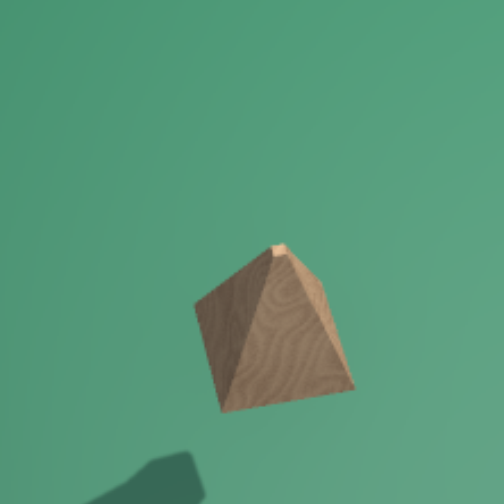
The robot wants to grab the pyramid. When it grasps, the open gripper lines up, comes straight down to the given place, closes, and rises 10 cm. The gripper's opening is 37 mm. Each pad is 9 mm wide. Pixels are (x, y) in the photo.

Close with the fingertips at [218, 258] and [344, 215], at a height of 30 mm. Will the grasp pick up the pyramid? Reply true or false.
false
